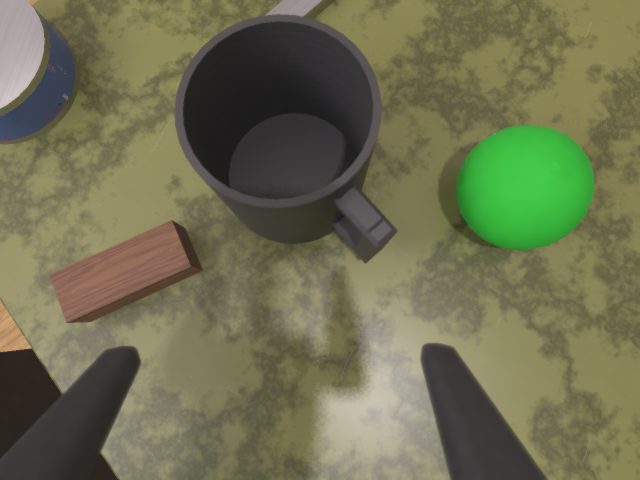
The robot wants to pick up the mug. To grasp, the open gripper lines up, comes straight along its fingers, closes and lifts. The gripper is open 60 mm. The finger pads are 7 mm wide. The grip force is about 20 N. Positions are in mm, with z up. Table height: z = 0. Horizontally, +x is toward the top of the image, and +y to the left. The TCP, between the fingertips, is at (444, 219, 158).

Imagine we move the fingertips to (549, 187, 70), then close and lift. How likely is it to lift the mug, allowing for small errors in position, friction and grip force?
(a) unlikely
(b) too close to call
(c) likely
c
